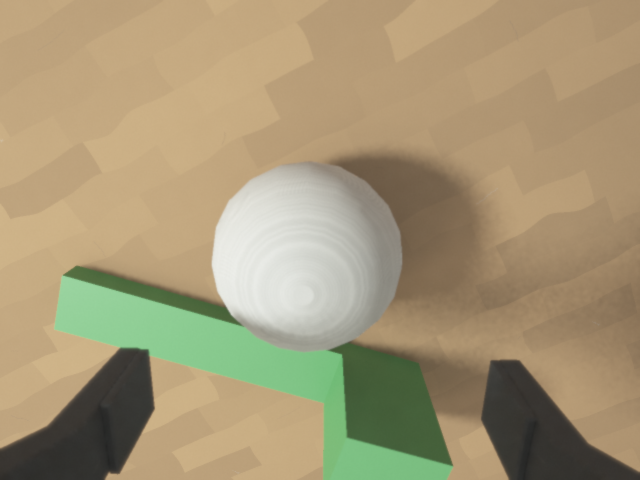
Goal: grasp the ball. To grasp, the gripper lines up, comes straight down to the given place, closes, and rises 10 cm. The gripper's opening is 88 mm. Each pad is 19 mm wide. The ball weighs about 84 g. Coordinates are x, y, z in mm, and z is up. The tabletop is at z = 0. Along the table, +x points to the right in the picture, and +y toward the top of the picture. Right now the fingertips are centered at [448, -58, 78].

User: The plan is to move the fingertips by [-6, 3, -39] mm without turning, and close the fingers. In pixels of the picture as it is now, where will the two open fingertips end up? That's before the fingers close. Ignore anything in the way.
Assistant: [175, 304] and [430, 312]

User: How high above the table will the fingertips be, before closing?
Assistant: 39 mm

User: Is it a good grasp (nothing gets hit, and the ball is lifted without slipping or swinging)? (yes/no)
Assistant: yes
